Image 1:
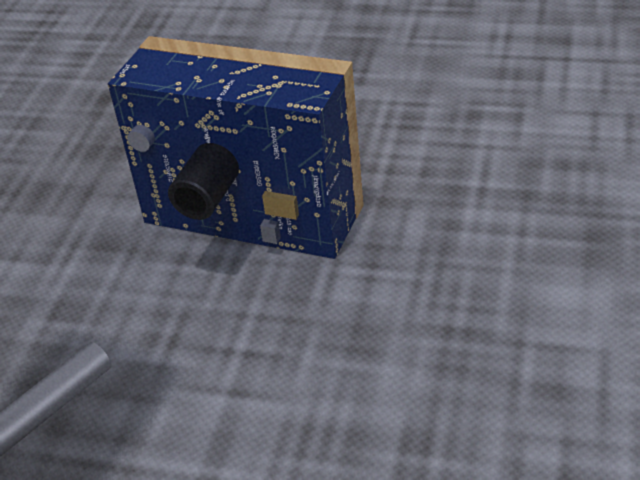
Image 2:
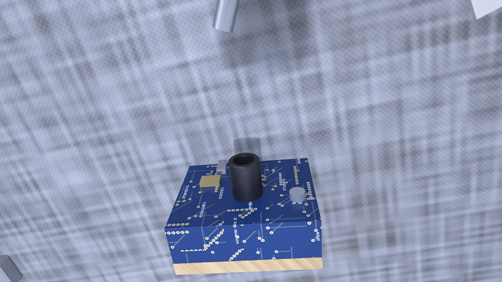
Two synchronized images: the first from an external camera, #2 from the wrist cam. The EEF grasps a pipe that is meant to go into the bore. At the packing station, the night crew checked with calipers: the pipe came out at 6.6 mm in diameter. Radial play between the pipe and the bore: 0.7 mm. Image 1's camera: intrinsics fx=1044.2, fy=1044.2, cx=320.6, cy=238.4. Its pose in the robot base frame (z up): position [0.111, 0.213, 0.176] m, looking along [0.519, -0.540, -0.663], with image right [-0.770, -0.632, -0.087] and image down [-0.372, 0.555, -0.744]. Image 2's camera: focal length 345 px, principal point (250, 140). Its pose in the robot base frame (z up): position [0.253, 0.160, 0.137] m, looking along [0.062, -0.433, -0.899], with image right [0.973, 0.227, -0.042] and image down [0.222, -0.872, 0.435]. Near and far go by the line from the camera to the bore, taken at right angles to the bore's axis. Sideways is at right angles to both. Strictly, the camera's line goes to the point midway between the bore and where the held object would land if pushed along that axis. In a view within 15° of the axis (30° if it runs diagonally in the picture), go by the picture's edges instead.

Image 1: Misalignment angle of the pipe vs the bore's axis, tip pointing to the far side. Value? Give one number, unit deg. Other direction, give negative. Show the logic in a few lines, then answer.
If it were straight, the pipe would be seen about 59° from end-on
It's seen about 71° from end-on
Its back end leans 71 - 59 = 12° to the far side, so its tip points to the near side
Final answer: -12
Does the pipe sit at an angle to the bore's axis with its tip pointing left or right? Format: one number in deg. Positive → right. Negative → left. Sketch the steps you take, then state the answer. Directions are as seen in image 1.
Tip at (100, 355)
20 mm back along its center line: (19, 419)
If it were straight, that would be at (47, 433)
The difference has a component of 30.9 px left
At about 5.4 px/mm, that's 30.9 / 5.4 = 5.7 mm
Its back end leans asin(5.7 / 20) = 17° that way, so its tip points right
Final answer: 17
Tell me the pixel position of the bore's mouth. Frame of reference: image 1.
(189, 201)
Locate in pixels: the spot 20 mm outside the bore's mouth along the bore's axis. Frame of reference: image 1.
(149, 259)
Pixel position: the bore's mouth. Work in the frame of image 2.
(243, 159)
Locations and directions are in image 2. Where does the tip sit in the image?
(222, 29)
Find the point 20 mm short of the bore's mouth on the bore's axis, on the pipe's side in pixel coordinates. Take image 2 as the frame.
(237, 107)
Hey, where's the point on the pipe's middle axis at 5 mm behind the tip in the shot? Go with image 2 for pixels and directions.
(226, 12)
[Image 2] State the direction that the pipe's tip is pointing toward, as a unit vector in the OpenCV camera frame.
[-0.25, 0.87, 0.44]
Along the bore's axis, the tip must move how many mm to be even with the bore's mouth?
45.6 mm
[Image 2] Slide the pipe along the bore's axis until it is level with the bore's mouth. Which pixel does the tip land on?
(239, 156)
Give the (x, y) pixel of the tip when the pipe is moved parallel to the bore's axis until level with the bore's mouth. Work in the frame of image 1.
(198, 211)
